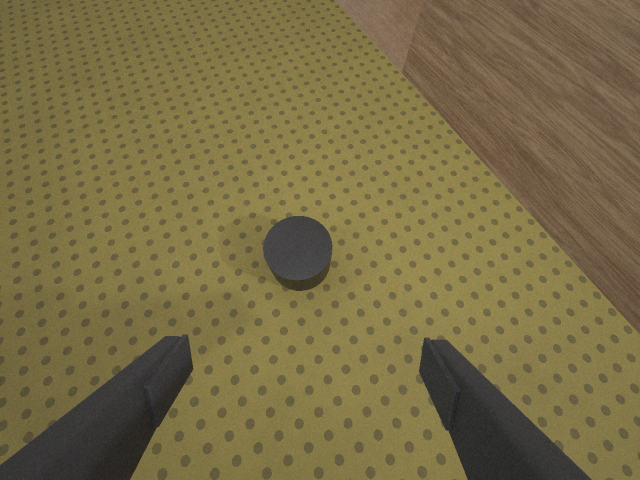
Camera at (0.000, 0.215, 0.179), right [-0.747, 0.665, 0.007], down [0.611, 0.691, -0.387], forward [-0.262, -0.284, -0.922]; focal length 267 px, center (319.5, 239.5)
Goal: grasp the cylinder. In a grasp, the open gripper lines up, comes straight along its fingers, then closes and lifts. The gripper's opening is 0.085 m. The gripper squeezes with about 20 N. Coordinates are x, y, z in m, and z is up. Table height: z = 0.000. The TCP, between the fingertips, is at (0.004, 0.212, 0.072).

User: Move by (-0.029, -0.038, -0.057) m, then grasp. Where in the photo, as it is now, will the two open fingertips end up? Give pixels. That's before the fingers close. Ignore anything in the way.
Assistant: (238, 269) and (372, 271)

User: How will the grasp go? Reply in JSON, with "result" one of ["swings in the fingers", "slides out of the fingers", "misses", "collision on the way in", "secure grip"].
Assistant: {"result": "secure grip"}
